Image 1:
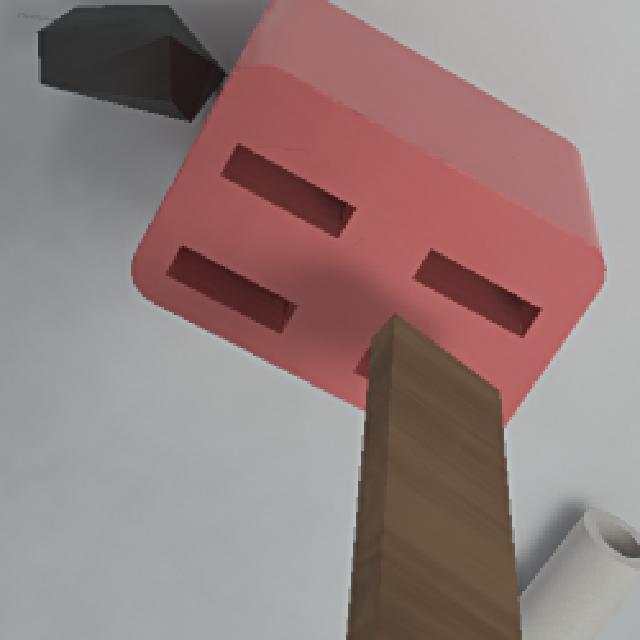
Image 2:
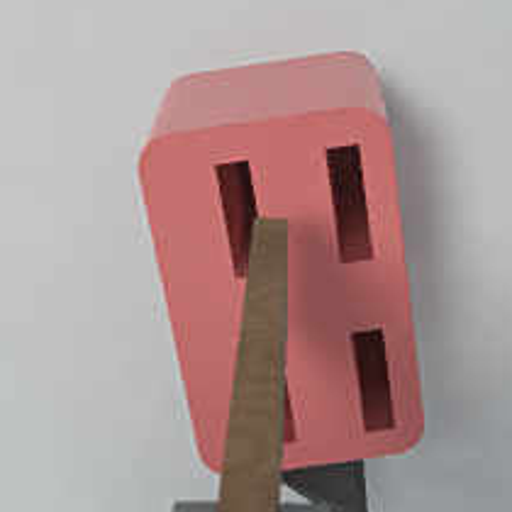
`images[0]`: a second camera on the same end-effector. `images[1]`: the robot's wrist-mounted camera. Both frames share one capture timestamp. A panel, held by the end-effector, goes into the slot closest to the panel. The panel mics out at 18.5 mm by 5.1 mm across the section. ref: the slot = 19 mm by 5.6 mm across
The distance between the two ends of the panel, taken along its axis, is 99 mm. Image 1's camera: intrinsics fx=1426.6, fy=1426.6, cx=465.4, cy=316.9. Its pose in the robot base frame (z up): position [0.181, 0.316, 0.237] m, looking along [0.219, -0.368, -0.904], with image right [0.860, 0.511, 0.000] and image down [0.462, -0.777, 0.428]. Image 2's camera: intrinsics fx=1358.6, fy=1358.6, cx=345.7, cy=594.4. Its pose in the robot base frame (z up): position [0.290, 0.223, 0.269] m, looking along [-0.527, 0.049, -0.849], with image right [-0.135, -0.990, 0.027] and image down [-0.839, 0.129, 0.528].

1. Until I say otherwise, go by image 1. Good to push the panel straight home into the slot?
No. Turn the panel 9.7° anticlockwise, as seen from its tail end. Move the panel 5.7 mm to the right and 2.0 mm nearer to the camera. Then push it straight in.

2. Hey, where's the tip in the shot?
(436,364)

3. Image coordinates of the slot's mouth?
(477,294)

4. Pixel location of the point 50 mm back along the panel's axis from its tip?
(437,590)

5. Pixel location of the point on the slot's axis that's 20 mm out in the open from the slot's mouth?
(478,355)

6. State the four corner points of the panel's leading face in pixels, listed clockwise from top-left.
(395,312), (500,390), (476,415), (371,338)

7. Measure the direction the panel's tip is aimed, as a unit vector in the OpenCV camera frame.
[-0.02, -0.44, 0.90]

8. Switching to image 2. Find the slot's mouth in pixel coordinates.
(242,220)

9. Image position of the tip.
(271,277)

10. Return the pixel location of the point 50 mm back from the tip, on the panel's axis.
(261,403)

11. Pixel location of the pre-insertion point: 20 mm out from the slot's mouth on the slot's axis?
(236,259)

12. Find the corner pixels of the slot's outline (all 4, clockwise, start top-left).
(214,164), (248,159), (268,274), (235,279)

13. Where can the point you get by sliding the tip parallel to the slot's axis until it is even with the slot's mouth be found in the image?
(273,240)

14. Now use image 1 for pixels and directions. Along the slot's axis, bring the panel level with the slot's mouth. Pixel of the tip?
(438,306)
